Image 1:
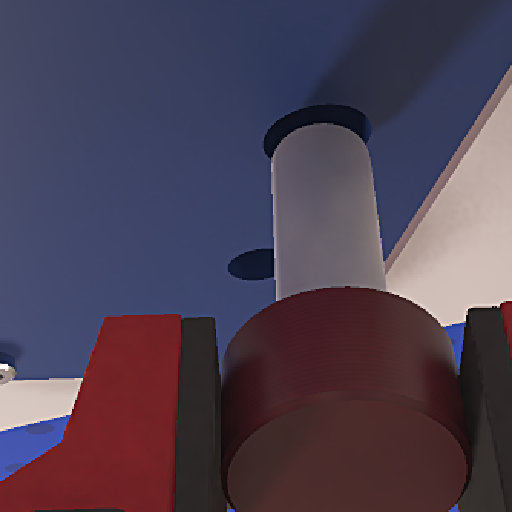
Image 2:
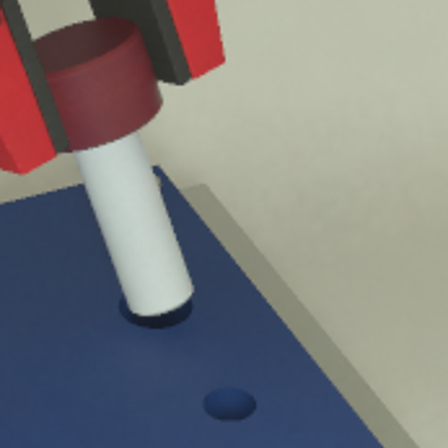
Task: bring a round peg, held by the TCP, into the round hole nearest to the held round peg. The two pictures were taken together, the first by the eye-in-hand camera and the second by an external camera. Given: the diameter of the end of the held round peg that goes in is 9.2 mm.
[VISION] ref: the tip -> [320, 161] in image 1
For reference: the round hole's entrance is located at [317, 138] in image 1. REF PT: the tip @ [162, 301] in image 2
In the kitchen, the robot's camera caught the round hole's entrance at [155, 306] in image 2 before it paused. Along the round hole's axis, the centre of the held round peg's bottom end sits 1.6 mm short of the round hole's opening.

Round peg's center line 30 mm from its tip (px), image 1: [340, 400]
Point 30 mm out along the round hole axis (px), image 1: [372, 442]
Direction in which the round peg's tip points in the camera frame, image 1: [-0.02, -0.74, 0.67]
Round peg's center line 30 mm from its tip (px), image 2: [91, 100]
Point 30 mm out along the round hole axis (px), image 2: [153, 120]
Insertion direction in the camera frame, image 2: [-0.07, 0.72, 0.69]
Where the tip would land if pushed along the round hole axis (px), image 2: [162, 310]
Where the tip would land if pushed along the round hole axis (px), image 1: [317, 146]
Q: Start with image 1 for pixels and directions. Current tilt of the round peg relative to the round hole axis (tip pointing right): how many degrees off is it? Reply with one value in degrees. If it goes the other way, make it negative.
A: 3.3
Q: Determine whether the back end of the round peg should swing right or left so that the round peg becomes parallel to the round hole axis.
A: Right
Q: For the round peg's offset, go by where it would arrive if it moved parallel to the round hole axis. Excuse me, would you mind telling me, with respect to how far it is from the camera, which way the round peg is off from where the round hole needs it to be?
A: Too far from the camera
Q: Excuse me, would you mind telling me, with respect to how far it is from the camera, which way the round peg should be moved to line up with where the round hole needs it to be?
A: Nearer the camera
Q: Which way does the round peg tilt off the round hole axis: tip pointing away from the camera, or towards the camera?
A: Away
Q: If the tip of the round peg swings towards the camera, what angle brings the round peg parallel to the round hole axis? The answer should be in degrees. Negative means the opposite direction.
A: 21.4
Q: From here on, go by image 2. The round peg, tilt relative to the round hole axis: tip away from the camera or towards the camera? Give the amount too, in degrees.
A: Towards, 12.9 degrees
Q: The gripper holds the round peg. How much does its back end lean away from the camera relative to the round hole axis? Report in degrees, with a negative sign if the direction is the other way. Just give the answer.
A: 12.9
